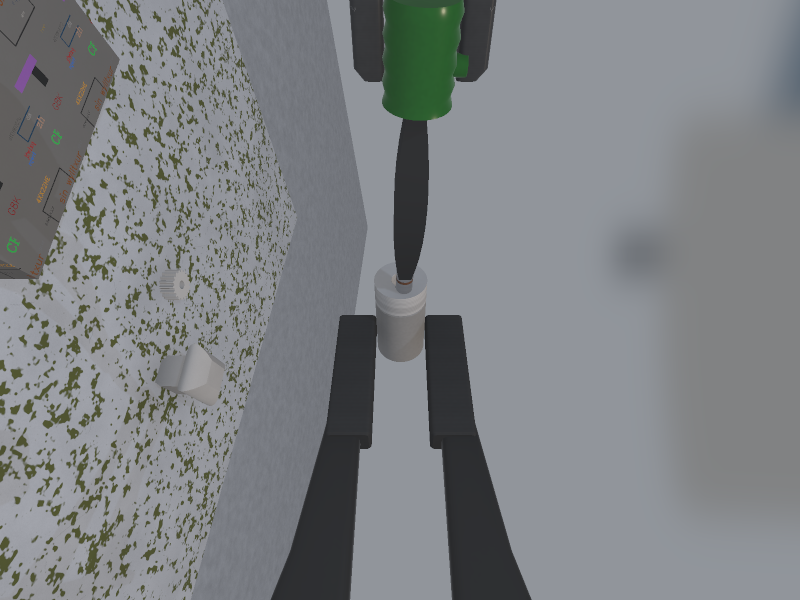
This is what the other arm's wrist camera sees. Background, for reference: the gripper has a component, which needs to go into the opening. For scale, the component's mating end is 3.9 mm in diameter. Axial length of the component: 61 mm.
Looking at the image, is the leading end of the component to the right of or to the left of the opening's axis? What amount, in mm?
right, 0.8 mm
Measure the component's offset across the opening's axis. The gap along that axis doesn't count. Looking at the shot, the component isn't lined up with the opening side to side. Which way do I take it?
Left
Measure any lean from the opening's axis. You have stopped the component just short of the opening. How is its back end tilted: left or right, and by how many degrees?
Right, 2.3°
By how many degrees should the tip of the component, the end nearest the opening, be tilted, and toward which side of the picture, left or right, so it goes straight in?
2.3° to the right
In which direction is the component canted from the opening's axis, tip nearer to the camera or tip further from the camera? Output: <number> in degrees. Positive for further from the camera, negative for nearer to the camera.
3.4
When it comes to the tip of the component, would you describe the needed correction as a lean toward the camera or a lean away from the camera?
Toward
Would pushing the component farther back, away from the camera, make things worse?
No
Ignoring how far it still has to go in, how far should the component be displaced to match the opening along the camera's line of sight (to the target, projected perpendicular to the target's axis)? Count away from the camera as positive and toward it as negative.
+3.1 mm
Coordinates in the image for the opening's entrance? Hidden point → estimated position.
(400, 279)
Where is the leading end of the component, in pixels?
(403, 288)
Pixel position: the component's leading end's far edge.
(403, 281)
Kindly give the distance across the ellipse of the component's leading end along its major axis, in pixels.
16 px
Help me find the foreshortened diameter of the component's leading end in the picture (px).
12 px
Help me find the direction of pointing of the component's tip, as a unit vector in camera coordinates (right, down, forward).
[-0.04, 0.64, 0.77]
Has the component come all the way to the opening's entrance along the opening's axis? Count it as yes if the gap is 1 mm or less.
yes
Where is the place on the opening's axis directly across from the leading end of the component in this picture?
(400, 278)
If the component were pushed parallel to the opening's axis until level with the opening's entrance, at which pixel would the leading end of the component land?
(403, 288)
